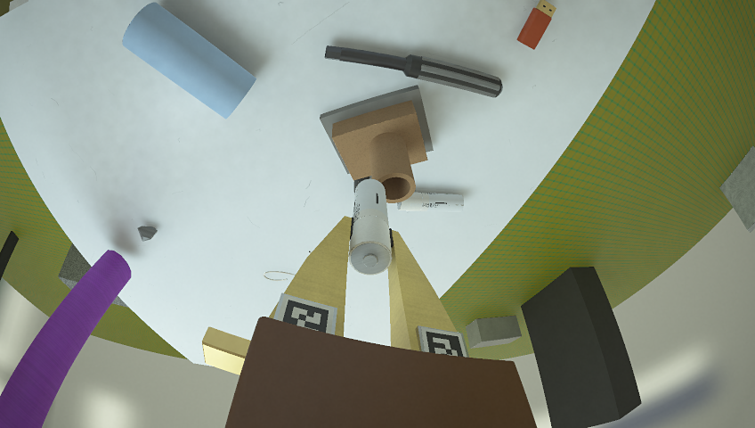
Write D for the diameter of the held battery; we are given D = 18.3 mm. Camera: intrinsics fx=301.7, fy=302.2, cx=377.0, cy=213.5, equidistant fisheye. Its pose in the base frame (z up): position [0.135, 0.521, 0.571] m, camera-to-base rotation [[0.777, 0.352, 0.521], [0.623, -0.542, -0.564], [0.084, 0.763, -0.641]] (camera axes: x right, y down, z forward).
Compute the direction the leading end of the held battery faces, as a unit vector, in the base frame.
[0.27, -0.24, -0.93]
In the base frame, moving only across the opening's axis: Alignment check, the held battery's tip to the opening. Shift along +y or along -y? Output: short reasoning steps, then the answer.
Move right ≈ 15.3 mm, along [0.71, 0.70, 0.00]
Move farther from the camera ≈ 7.6 mm, along [0.70, -0.71, 0.00]
y: 15.3 × 0.7 + 7.6 × -0.71 = 5.3 mm
=> +y
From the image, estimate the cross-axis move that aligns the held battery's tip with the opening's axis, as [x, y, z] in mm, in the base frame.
[16.2, 5.4, 0.0]
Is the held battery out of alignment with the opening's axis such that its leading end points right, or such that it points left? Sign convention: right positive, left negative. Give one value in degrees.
1
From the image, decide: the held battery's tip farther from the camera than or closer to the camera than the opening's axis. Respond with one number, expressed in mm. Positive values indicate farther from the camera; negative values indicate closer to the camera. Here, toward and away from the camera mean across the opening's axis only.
-7.6
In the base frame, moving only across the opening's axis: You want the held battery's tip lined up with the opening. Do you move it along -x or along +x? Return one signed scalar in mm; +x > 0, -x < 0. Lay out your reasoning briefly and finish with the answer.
Move right ≈ 15.3 mm, along [0.71, 0.70, 0.00]
Move farther from the camera ≈ 7.6 mm, along [0.70, -0.71, 0.00]
x: 15.3 × 0.71 + 7.6 × 0.7 = 16.2 mm
=> 16.2
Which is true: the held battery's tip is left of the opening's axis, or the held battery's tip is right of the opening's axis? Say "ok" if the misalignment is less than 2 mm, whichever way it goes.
Left
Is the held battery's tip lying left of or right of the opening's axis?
Left
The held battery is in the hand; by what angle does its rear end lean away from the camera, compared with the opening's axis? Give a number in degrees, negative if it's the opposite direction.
-21
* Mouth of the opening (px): [394, 188]
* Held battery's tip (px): [370, 192]
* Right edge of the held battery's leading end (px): [385, 190]
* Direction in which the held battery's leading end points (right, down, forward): [-0.02, -0.49, 0.87]
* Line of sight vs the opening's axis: 46°
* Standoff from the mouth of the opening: 7.8 mm
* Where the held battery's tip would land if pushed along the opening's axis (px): [369, 183]
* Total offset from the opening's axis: 17.1 mm
